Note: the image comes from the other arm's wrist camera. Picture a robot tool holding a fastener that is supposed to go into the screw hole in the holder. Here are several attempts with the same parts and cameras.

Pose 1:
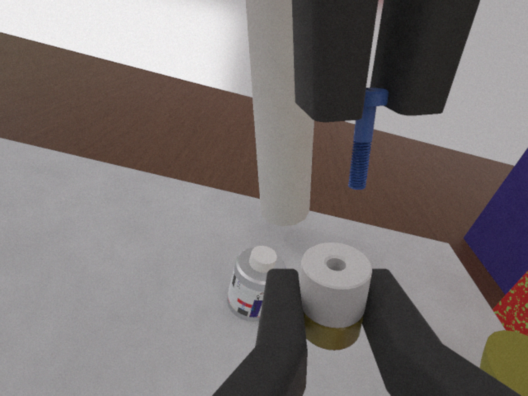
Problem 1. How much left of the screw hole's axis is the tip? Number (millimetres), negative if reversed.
-2.5
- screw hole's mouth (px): [336, 262]
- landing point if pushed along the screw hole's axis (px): [346, 263]

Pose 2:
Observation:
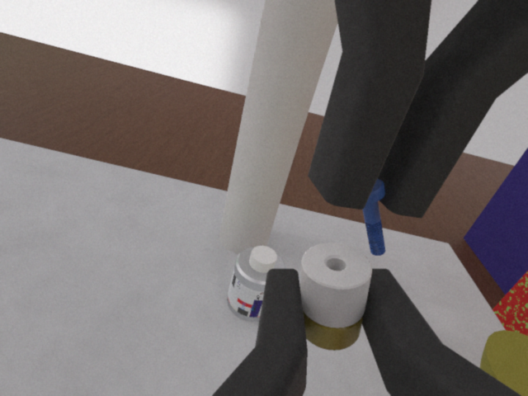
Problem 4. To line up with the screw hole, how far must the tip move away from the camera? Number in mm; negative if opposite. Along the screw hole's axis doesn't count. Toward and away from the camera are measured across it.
-6.1
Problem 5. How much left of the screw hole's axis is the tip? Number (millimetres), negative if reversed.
-10.0
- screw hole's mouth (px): [336, 262]
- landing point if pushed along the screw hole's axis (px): [377, 256]

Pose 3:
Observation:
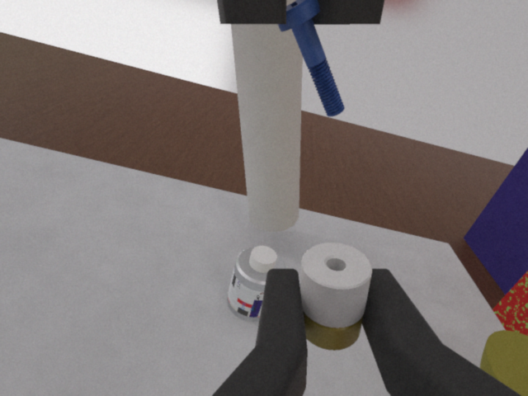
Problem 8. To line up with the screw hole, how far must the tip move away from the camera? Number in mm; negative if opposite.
0.0
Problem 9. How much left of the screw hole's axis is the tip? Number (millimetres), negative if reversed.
3.7
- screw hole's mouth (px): [336, 262]
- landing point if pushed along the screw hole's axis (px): [322, 260]

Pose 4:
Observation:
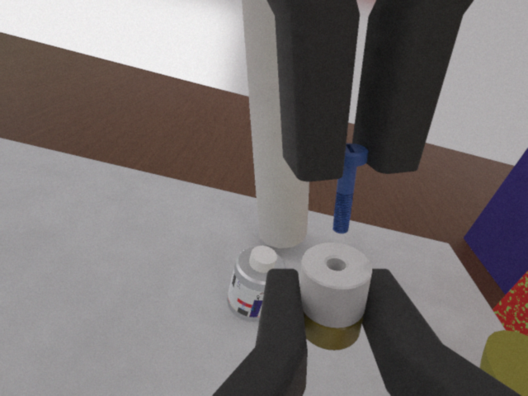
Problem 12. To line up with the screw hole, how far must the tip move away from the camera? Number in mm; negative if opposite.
0.0
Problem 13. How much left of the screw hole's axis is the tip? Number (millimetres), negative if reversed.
0.0
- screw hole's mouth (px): [336, 262]
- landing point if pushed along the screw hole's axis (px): [336, 262]

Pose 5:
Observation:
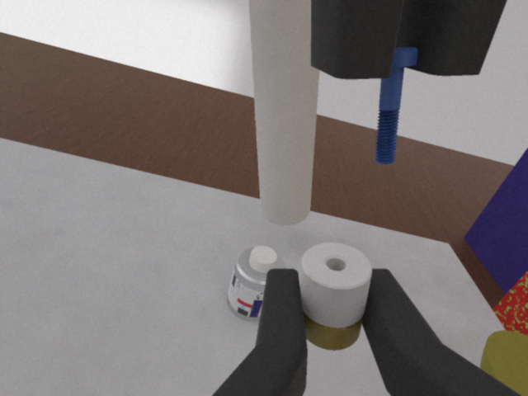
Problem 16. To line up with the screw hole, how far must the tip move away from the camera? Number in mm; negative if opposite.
1.6
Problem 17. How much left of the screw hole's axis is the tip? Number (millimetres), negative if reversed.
-7.2
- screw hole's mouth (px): [336, 262]
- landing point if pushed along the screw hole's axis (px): [364, 272]

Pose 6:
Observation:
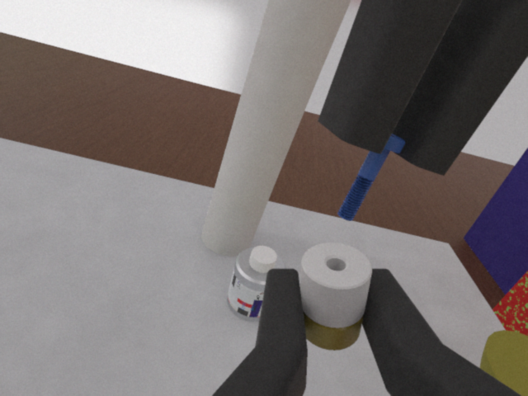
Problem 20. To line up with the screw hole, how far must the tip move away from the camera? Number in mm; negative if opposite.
1.2
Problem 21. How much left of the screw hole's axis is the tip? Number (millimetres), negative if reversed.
-0.7
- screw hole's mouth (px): [336, 262]
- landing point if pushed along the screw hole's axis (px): [338, 266]

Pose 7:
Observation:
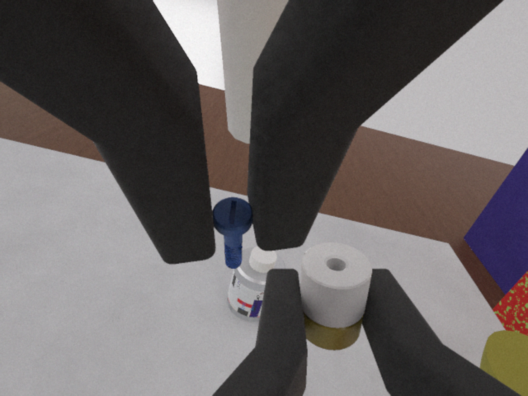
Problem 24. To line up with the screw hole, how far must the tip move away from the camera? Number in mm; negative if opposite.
7.2
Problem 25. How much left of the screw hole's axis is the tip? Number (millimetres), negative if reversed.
25.6
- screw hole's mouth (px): [336, 262]
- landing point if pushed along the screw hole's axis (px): [234, 278]
